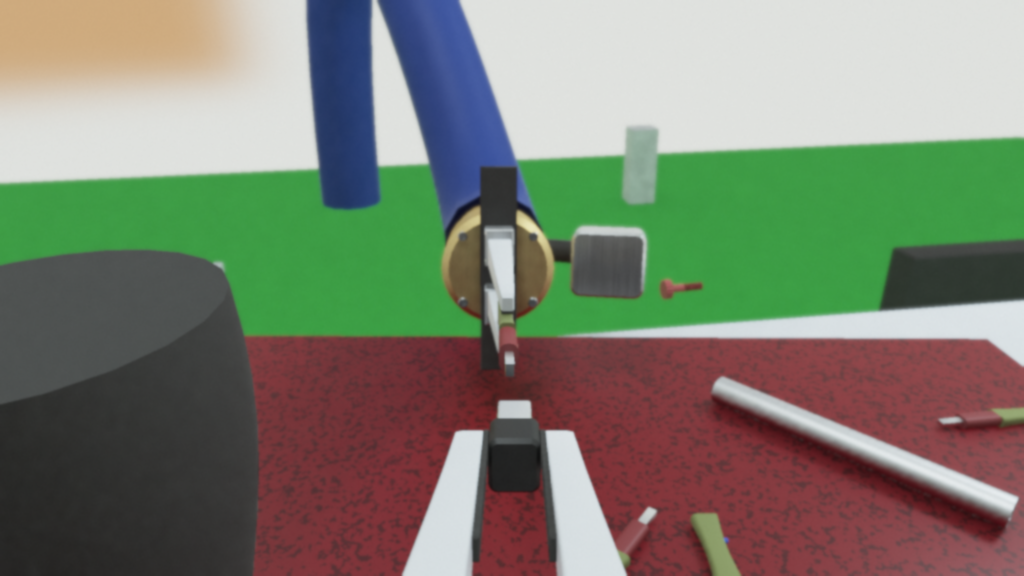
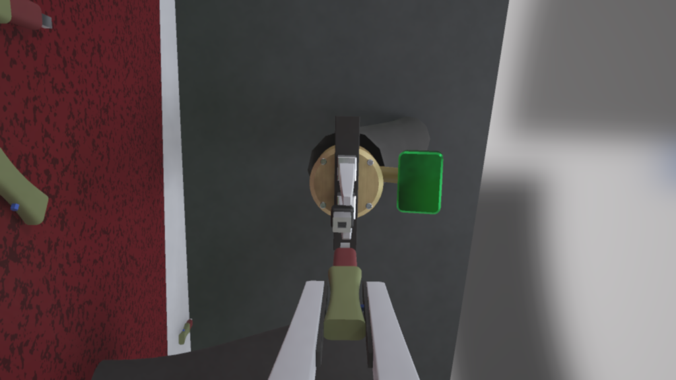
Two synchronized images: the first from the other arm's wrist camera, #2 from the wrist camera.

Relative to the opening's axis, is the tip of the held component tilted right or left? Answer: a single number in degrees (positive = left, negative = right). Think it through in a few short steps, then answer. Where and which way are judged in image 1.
Tip at [510, 370]
50 mm back along its center line: [505, 323]
If it were straight, that would be at [510, 323]
The difference has a component of 5.0 px left
At about 2.89 px/mm, that's 5.0 / 2.89 = 1.7 mm
Its tail end leans asin(1.7 / 50) = 2° that way, so its tip points right
Final answer: -2
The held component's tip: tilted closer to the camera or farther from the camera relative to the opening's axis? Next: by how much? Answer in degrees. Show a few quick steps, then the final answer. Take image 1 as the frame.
Tip at [510, 370]
50 mm back along its center line: [505, 323]
If it were straight, that would be at [510, 323]
The difference has a component of 0.3 px farther from the camera
At about 2.8 px/mm, that's 0.3 / 2.8 = 0.1 mm
Its tail end leans asin(0.1 / 50) = 0° that way
Final answer: 0°
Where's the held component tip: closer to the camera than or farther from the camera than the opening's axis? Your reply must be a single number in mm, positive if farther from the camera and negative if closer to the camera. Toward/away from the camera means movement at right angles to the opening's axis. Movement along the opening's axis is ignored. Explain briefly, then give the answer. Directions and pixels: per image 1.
Image 1: tip at [510, 370], opening at [514, 418]
Image 2: tip at [345, 245], opening at [341, 224]
Let g be the gap along the axis, d the offset away from image 1's camera, and s the offset to the right in image 1
s ≈ -1.2 mm
In image 1 it looks 13.0 mm out along the axis: 0.39 g - 0.92 d - 0.01 s = 13.0
In image 2 it looks 1.6 mm across the axis (right is positive): -1.0 d - 0.03 s = 1.6
Solving: g = 29.6 mm, d = -1.6 mm
Final answer: -1.6
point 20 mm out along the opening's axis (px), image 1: [514, 388]
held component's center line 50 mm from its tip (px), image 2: [344, 299]
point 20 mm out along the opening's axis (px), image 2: [341, 236]
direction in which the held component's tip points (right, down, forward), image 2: [0.02, -0.20, 0.98]
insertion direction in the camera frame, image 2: [0.01, -0.17, 0.99]
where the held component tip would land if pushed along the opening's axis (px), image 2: [345, 227]
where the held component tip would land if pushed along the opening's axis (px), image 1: [509, 412]
